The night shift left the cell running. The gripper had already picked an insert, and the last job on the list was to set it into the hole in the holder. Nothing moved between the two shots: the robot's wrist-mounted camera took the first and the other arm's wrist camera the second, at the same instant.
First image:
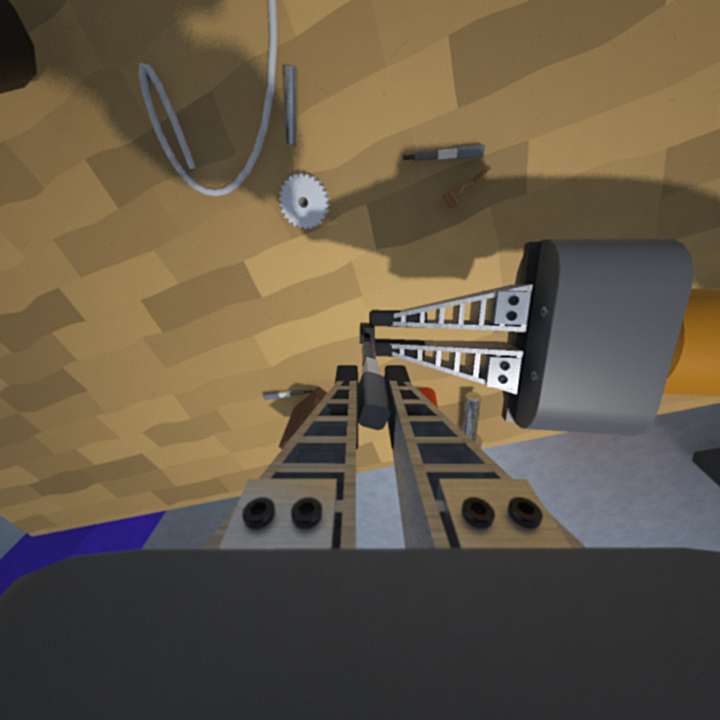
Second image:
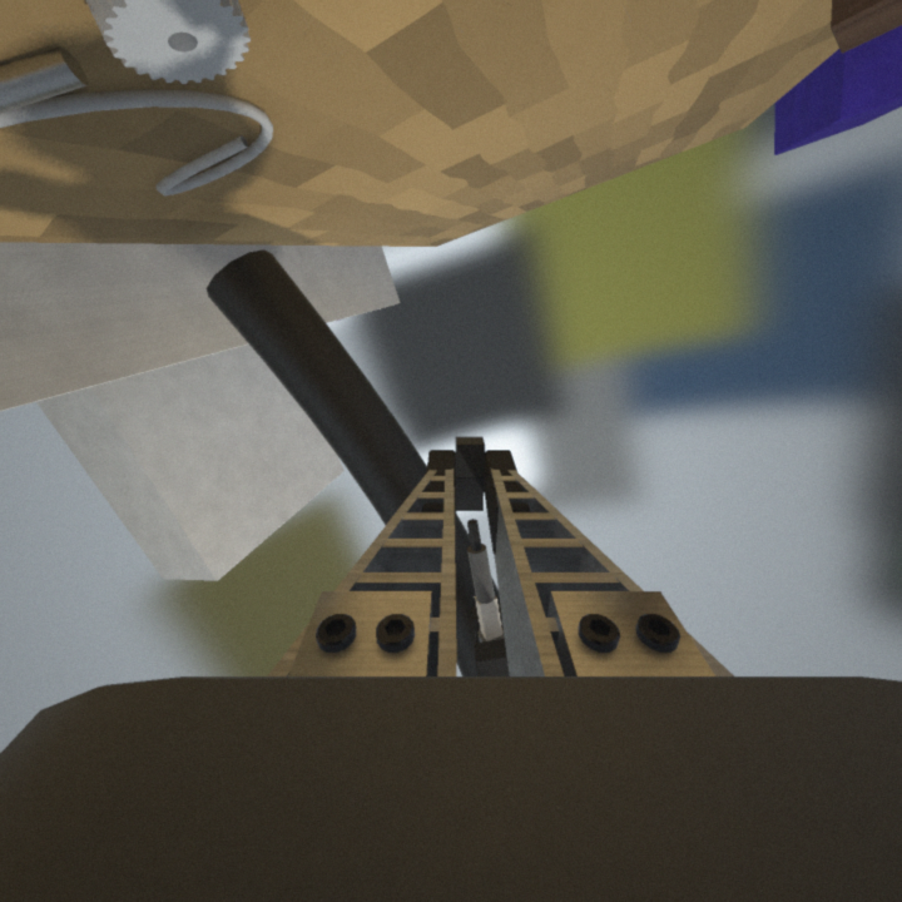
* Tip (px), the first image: (367, 340)
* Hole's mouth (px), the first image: (367, 336)
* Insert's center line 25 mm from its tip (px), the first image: (369, 358)
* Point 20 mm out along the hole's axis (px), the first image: (367, 342)
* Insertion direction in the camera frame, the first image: [0.01, -0.25, 0.97]
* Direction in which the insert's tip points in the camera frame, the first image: [-0.01, -0.41, 0.91]
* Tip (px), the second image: (472, 521)
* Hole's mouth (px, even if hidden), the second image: (468, 505)
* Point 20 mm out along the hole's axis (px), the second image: (467, 554)
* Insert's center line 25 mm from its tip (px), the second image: (482, 580)
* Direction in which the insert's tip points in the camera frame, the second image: [-0.17, -0.94, -0.29]
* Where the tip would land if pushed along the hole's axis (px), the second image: (472, 505)
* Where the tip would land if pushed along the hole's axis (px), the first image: (367, 338)

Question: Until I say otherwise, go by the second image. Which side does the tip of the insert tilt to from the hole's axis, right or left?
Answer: Left

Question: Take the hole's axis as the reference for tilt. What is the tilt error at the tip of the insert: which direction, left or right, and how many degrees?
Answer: Left, 10.0°

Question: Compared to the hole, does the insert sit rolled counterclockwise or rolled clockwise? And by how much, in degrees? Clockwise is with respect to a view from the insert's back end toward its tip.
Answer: Can't tell exactly from this view: somewhere between 37.0 degrees clockwise and 3.0 degrees clockwise. I'd look again from closer, or from another side.

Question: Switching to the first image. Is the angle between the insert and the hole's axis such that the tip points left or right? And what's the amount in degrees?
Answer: 1.2 degrees left
